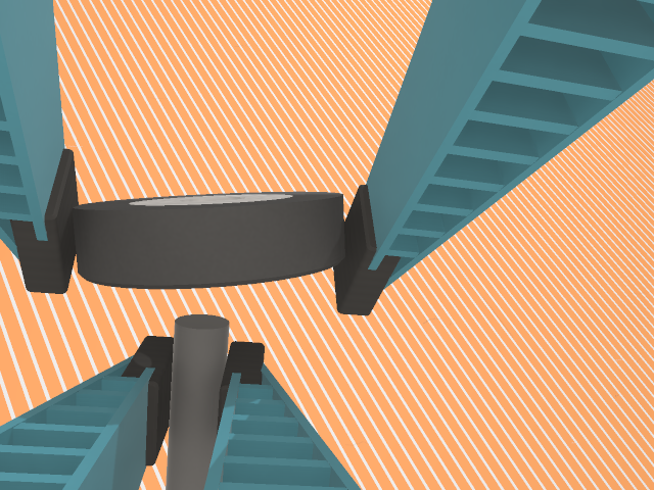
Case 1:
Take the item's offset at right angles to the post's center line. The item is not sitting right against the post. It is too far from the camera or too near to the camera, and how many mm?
Too far from the camera, by 4 mm.
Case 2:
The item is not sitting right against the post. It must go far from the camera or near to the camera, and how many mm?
Near to the camera, by 4 mm.
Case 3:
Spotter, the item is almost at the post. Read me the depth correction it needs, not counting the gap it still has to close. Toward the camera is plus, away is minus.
+4 mm
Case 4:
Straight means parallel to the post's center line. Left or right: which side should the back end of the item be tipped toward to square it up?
Right
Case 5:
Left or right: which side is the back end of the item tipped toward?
Left
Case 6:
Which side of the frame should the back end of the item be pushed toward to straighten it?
Right
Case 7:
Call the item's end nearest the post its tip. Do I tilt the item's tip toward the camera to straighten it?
No.
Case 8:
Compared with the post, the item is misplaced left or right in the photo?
Right
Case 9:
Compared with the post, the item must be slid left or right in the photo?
Left
